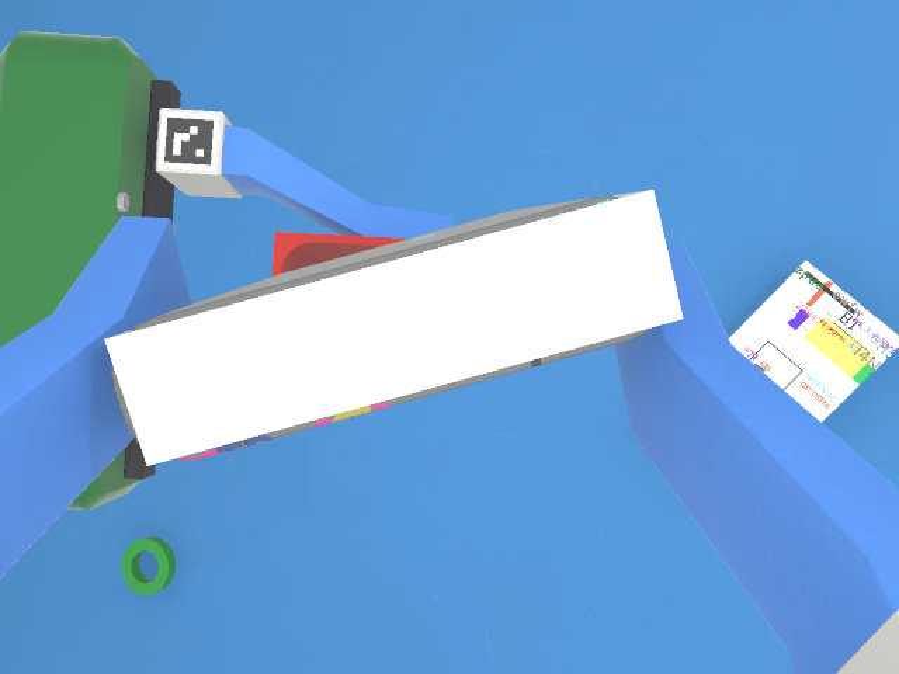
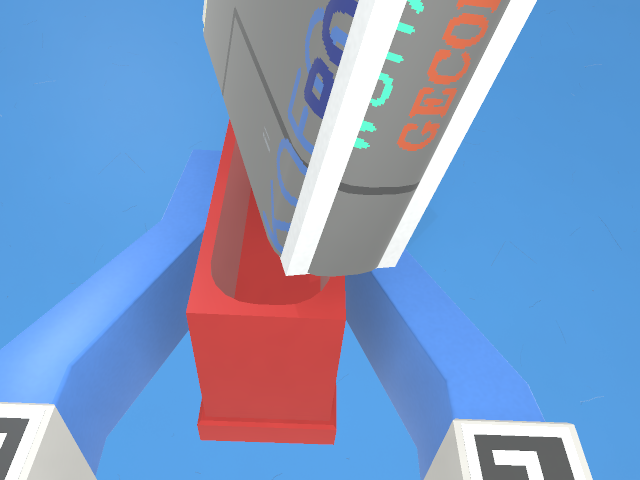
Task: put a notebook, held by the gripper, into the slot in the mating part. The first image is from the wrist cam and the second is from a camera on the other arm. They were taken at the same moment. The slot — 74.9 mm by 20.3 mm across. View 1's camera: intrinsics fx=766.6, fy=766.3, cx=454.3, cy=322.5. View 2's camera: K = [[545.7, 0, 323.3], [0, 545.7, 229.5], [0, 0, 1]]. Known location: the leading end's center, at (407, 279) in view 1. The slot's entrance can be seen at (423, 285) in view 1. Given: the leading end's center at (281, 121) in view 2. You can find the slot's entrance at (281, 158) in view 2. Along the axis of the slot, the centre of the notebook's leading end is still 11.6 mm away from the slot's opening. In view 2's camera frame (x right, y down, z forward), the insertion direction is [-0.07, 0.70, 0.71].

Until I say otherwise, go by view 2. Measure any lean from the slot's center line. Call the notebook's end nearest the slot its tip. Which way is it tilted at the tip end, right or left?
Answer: left

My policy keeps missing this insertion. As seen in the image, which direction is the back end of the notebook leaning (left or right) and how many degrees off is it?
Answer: Right, 11 degrees

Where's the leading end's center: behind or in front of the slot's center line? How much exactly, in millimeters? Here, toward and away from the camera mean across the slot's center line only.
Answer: In front, 3.9 mm

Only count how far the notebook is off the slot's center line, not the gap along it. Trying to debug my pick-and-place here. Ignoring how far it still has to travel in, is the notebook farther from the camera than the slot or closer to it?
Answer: Closer

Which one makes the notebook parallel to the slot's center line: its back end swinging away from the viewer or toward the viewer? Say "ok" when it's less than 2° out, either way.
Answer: ok

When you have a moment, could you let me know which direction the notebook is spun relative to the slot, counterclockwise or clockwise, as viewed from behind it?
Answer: Counterclockwise

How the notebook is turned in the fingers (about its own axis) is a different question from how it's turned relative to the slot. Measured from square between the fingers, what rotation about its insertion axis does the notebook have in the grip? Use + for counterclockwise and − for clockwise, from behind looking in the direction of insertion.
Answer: 18°

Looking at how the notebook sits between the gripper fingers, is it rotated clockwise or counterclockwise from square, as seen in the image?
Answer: Counterclockwise

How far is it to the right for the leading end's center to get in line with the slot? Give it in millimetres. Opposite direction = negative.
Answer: 0.2
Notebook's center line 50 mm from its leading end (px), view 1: (402, 299)
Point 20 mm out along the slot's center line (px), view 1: (423, 276)
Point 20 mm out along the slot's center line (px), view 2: (283, 69)
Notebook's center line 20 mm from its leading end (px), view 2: (305, 19)
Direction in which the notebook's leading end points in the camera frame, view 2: [-0.25, 0.69, 0.68]
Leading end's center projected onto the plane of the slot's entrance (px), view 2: (280, 170)
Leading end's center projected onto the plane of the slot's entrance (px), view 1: (408, 285)
